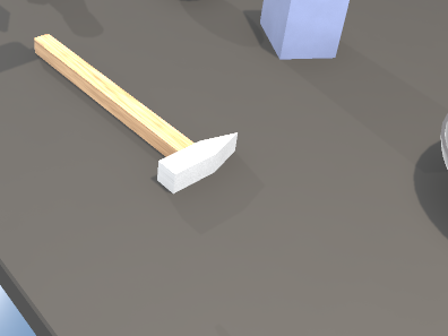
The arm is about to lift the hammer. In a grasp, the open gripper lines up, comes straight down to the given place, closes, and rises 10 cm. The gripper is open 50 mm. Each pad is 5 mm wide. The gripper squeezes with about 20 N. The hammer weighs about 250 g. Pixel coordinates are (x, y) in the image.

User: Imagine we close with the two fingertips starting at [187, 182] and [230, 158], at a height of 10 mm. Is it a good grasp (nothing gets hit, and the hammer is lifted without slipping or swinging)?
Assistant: No.
